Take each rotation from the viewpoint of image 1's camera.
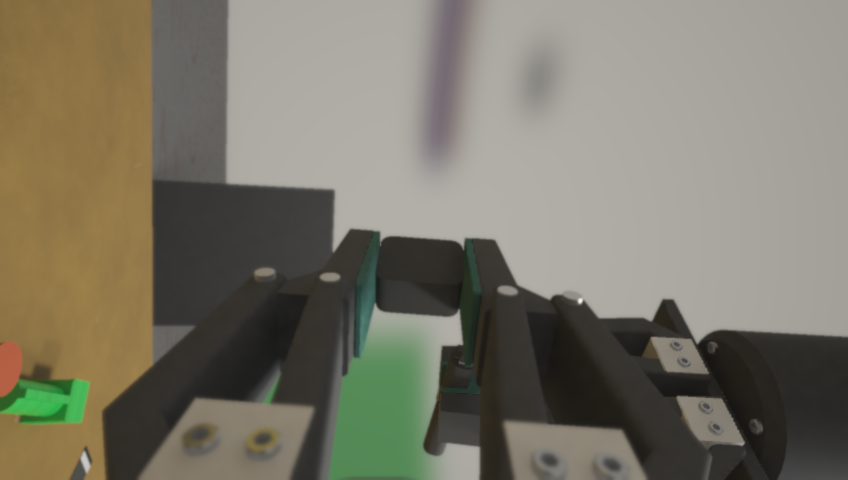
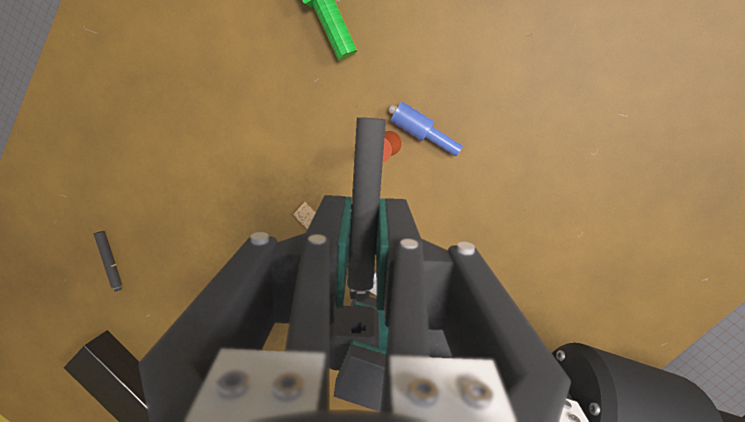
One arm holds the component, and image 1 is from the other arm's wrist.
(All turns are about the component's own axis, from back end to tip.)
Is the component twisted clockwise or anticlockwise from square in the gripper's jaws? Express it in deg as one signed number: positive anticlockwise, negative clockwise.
-10

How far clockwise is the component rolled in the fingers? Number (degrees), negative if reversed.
10
